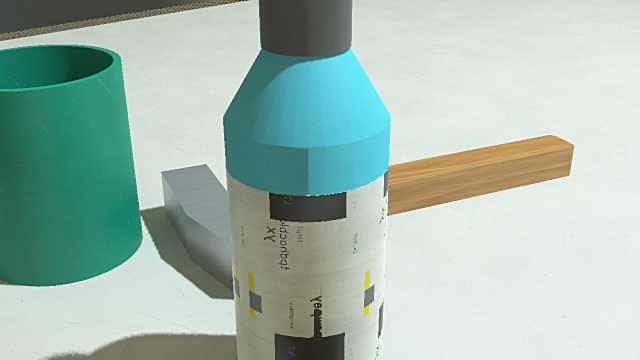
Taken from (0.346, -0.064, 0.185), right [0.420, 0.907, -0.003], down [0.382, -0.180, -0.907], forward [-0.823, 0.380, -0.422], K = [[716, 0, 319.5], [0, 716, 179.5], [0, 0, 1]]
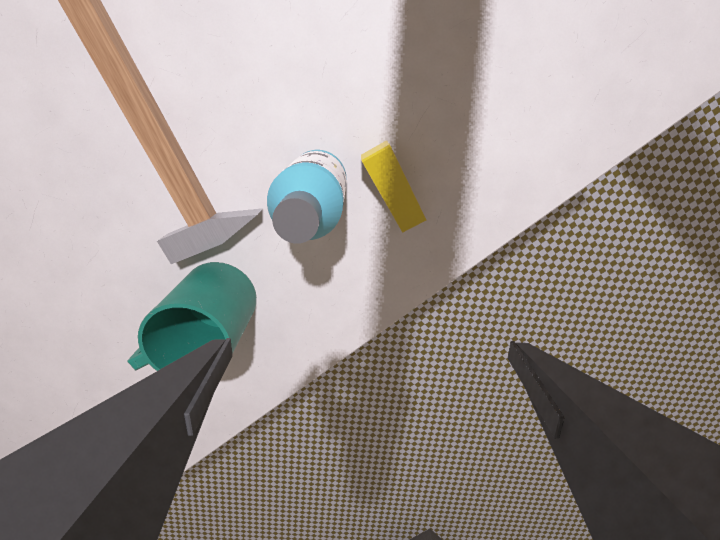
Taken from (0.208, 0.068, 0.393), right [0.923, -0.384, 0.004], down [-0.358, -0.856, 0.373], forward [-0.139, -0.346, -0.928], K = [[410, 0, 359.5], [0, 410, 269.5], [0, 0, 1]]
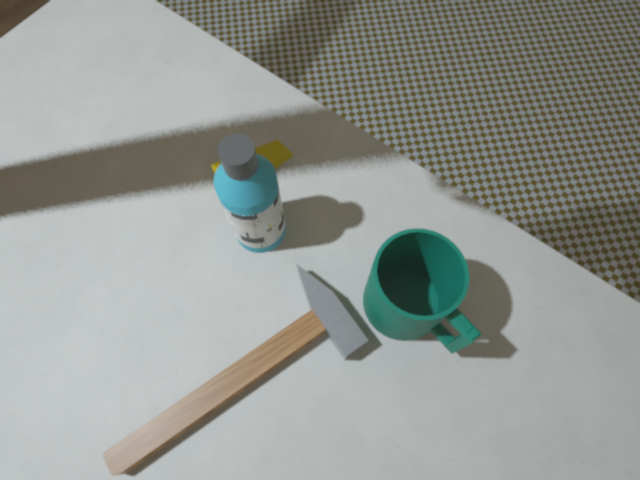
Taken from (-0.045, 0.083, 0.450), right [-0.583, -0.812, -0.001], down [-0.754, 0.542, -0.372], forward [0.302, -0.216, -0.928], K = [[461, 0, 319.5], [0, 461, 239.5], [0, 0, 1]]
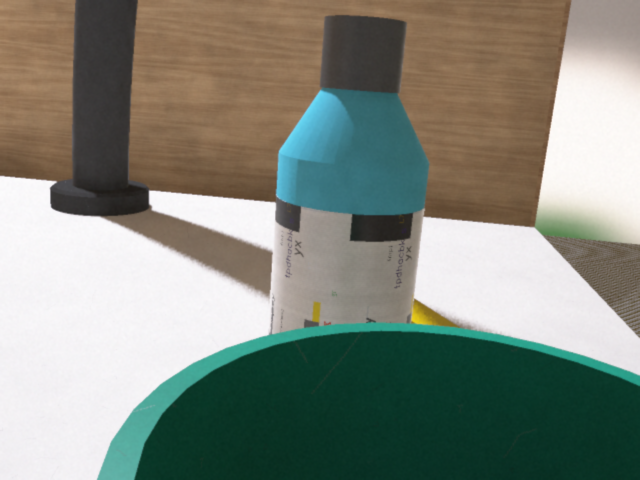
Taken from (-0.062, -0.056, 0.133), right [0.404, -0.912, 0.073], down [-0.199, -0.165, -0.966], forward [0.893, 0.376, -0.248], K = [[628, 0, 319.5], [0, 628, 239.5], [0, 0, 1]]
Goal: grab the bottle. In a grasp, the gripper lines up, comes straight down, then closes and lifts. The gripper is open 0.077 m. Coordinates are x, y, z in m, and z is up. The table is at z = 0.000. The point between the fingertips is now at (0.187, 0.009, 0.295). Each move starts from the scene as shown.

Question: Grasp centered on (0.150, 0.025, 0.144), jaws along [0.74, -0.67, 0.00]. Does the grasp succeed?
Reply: Yes.

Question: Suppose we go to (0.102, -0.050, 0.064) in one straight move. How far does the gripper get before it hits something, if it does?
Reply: All the way

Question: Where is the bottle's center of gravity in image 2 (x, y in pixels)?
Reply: (311, 192)

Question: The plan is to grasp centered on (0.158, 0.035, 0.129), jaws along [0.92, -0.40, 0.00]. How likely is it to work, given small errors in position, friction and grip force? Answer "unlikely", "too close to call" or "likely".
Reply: too close to call

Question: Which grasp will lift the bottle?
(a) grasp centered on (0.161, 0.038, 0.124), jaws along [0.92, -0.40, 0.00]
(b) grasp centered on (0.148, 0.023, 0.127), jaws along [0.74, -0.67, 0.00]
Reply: (b)

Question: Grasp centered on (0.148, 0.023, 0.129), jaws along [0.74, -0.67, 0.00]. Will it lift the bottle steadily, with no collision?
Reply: Yes

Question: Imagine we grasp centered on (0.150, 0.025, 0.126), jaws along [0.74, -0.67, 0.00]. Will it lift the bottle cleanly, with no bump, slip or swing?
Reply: Yes
